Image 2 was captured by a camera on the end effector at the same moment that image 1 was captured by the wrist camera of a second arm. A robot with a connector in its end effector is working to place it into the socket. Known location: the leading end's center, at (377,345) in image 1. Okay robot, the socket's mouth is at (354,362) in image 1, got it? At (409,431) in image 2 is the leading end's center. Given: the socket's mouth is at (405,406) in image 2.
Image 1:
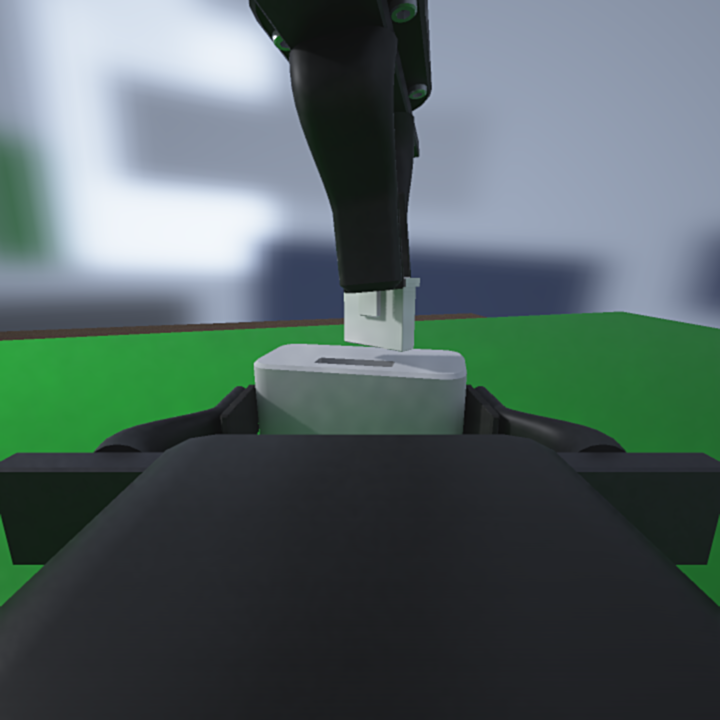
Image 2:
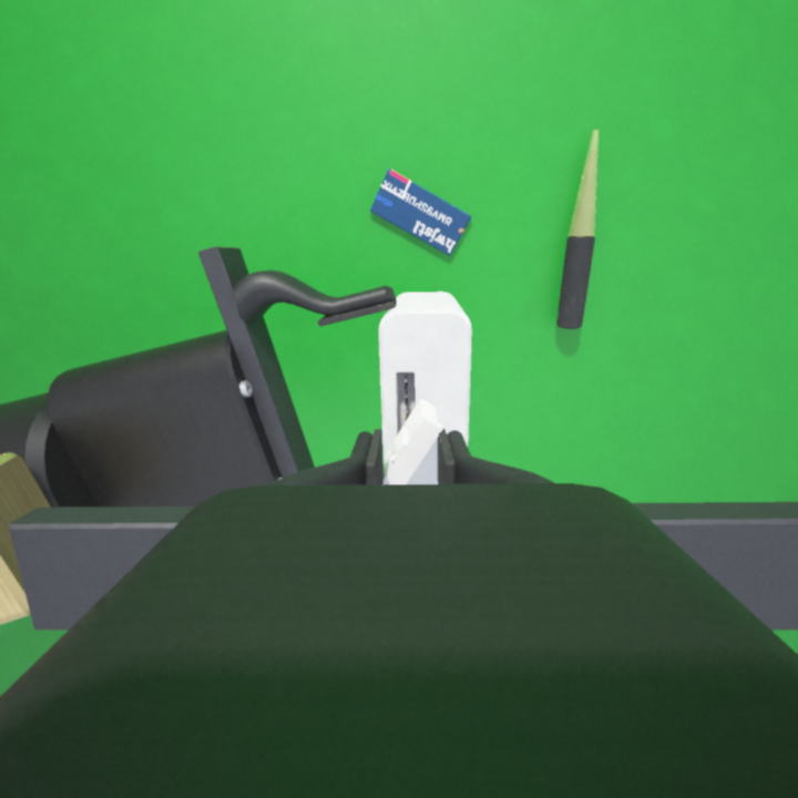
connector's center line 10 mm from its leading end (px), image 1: (377,307)
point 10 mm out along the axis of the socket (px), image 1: (354,325)
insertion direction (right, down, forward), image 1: [0.01, 0.96, 0.27]
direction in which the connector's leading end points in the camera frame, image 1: [0.00, 0.97, 0.23]
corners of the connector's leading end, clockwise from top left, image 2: (420,398), (435,406), (399,462), (384,454)
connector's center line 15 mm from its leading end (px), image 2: (410,453)
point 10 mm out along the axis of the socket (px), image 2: (404,418)
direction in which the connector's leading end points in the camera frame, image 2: [0.02, -0.32, 0.95]
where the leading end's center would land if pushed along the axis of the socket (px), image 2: (410,425)
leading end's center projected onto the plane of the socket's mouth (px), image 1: (377,362)
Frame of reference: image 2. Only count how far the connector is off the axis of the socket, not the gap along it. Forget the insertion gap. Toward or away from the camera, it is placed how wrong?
Too far away from the camera
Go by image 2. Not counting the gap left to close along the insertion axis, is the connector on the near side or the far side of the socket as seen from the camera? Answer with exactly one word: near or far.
far
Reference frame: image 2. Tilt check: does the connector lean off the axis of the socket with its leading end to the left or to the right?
left
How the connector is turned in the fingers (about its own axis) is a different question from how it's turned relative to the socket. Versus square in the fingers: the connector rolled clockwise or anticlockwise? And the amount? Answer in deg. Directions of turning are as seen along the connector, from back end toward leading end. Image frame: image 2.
clockwise, 31°
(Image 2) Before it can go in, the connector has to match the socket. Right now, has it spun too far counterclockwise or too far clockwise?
clockwise
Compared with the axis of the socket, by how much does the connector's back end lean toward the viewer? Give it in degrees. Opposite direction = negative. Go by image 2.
0
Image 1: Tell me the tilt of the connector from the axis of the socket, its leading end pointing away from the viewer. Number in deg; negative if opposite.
-2
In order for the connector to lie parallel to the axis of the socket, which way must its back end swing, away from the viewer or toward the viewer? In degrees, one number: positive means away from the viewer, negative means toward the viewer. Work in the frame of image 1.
-2
